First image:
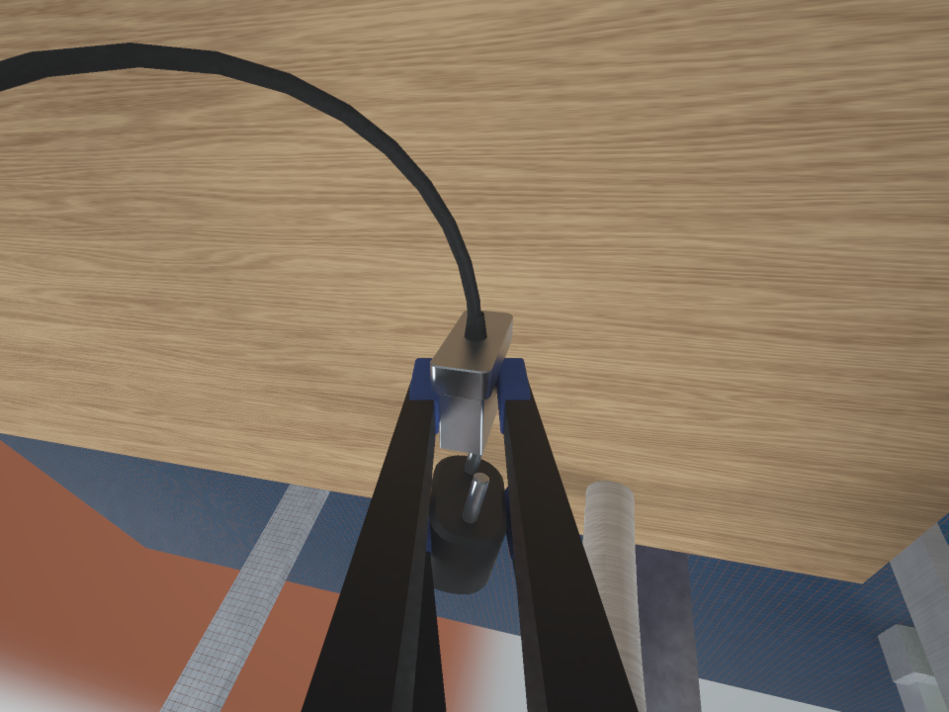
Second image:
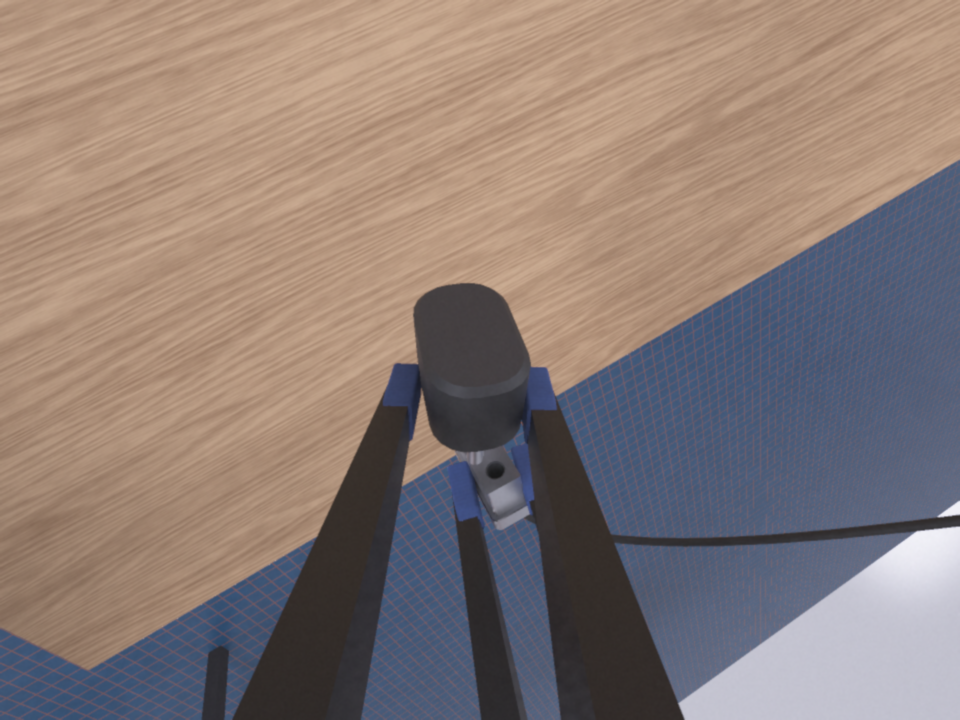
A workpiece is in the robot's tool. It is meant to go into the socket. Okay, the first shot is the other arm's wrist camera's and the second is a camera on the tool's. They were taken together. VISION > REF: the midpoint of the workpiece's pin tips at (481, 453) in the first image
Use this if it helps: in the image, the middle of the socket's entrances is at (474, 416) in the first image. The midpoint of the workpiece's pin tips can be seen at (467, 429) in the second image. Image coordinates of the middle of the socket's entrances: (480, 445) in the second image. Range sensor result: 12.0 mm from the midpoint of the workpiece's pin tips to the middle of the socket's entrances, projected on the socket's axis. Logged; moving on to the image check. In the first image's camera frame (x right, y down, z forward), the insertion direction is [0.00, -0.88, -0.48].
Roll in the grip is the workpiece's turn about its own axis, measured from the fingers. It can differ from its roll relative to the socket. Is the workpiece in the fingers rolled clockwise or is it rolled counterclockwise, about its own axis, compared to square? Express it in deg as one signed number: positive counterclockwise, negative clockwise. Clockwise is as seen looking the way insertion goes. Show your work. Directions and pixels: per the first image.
Across its tip, its midline runs from (474, 451) to (488, 454)
Square in the fingers, that would run from (474, 453) to (488, 453)
So it's rolled about 14° counterclockwise
Answer: 14
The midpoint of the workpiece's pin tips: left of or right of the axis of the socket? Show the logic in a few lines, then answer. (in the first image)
Tip at (481, 453), socket at (474, 416)
Gap along the axis ≈ 12.0 mm
Pushed straight in, it lands at (482, 418)
Its miss has a component of 7.7 px right
Scale that way ≈ 3.72 px/mm
Offset = 7.7 / 3.72 = 2.1 mm
Answer: Right
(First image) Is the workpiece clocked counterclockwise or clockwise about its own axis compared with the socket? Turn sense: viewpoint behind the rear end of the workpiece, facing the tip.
Clockwise
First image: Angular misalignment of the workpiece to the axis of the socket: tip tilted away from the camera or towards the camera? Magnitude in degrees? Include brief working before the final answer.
Tip at (481, 453)
30 mm back along its center line: (459, 526)
If it were straight, that would be at (480, 528)
The difference has a component of 0.5 px towards the camera
At about 2.59 px/mm, that's 0.5 / 2.59 = 0.2 mm
Its rear end leans asin(0.2 / 30) = 0° that way
Answer: 0°
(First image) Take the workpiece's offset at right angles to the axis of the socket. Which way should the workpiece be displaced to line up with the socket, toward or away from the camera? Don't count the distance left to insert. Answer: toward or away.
away
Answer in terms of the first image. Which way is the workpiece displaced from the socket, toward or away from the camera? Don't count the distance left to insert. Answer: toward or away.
toward
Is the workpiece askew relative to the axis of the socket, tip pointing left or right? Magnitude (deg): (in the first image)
Right, 12°
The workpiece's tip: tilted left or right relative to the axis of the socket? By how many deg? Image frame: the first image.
Right, 12°
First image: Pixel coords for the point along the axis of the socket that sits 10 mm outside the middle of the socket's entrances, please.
(474, 445)
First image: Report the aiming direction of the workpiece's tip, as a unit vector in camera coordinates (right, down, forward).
[0.21, -0.86, -0.47]
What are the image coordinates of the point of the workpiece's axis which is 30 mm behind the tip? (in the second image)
(468, 355)
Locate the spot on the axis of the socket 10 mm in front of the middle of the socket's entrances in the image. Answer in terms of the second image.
(474, 427)
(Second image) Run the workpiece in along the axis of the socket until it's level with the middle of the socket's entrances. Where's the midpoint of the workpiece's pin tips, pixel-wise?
(474, 450)
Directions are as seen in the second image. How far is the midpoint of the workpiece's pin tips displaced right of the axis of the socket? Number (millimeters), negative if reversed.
-2.1
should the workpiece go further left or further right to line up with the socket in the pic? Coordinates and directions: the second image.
further right
